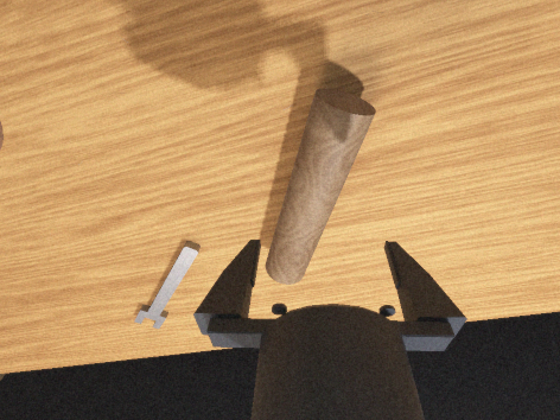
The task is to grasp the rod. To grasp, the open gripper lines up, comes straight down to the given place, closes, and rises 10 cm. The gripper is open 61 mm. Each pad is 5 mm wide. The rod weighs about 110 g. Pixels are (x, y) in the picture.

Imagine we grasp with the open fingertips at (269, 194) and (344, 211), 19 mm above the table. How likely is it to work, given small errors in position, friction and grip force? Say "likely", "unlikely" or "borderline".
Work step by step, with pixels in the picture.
Way in: clear.
The fingers overlap it by 19 mm from their tips.
Width at the pads: 37 mm
Once gripped, the pads press on it about 5° from head-on.
Weight: about 110 g
Center of mass: (308, 203), 2 mm horizontally from the middle of where it's gripped
The pads can hold that.
Answer: likely
